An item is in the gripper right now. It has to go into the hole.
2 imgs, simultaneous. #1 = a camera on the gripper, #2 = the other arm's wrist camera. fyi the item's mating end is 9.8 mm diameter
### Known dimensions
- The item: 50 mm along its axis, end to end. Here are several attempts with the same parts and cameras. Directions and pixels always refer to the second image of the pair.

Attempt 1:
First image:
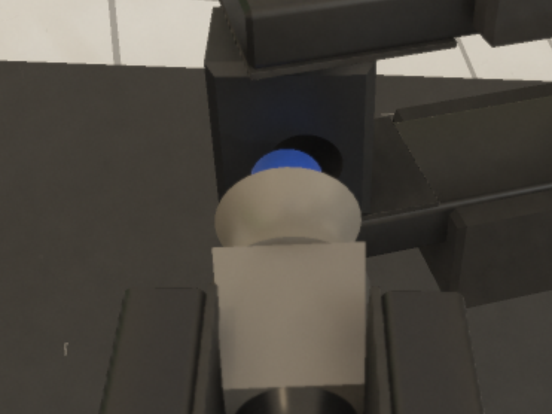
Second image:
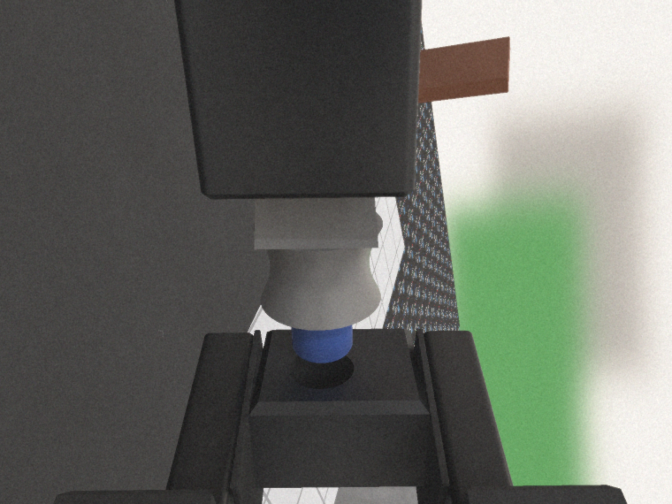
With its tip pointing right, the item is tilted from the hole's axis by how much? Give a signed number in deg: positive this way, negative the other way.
0
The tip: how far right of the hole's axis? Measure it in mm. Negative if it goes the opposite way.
+0.2
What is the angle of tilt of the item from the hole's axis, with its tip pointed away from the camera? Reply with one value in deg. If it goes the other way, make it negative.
+2
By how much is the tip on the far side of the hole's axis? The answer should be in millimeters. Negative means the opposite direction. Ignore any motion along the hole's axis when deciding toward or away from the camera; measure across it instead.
+2.6

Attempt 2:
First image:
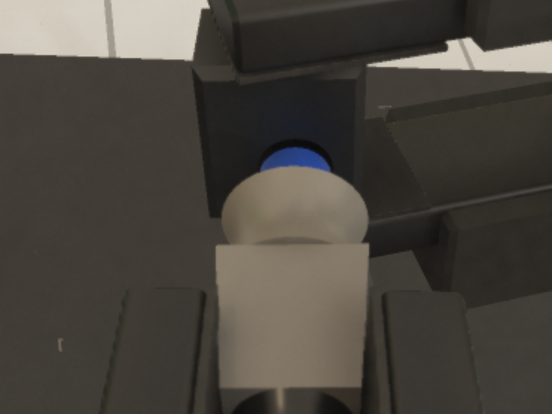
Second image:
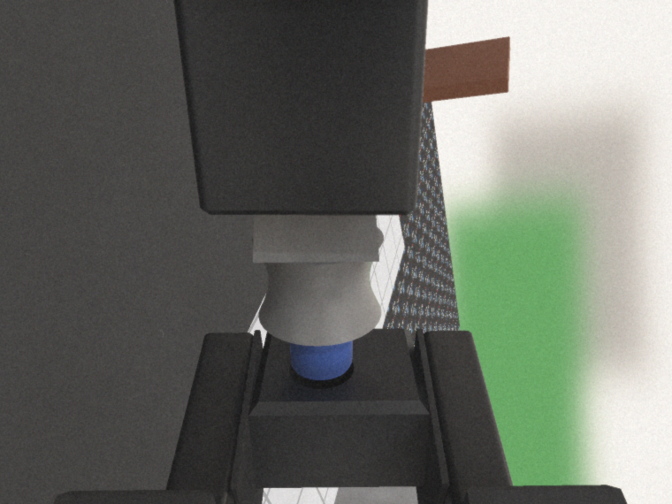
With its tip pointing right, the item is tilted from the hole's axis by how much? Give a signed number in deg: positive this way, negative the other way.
0
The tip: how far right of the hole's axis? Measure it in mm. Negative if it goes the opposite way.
0.0
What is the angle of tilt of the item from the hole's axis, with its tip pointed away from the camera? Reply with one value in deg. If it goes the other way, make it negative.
0
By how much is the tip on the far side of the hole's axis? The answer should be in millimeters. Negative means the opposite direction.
0.0

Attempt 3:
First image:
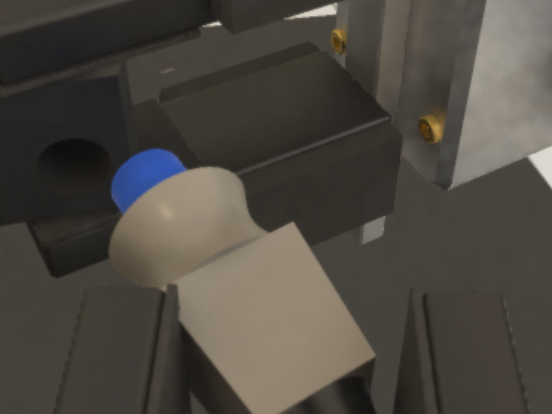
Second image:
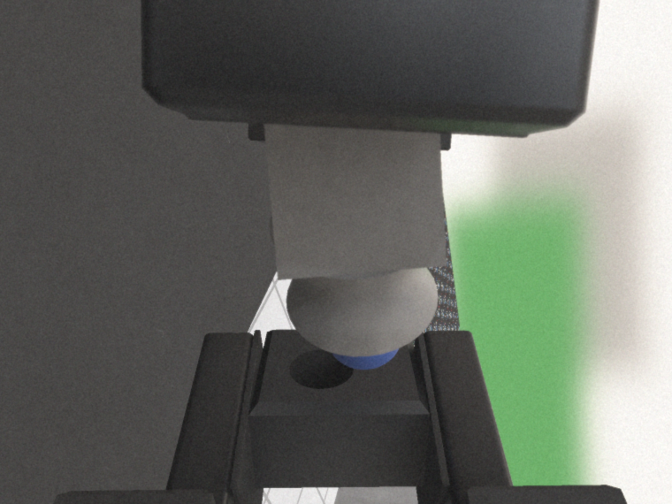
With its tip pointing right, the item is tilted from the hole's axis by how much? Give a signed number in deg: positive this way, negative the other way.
+4
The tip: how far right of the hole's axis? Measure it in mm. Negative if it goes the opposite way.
+6.3
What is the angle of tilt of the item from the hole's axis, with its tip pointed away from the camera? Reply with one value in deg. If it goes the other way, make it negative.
+19
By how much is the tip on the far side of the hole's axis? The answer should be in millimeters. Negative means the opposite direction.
-9.1

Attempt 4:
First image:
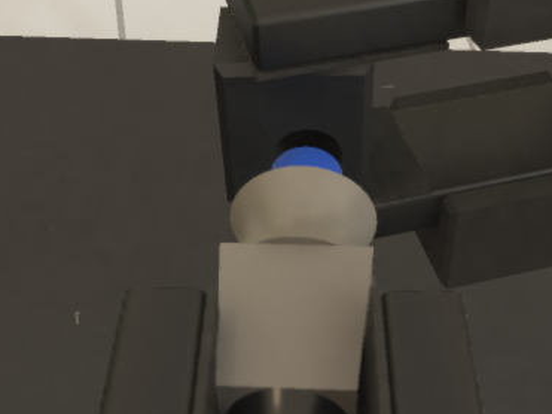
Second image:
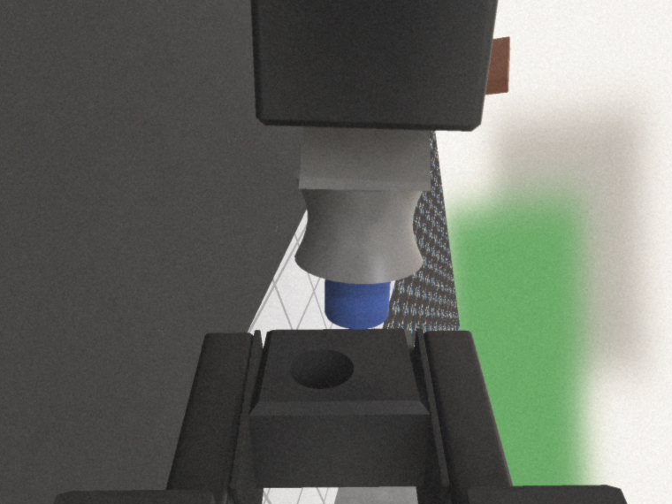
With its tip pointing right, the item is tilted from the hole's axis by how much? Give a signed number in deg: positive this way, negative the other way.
-1
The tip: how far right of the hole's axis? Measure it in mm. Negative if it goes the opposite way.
+5.5
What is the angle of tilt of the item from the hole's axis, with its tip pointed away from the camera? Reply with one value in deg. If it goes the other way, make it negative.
-3
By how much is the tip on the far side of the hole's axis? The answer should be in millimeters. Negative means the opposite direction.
+0.1
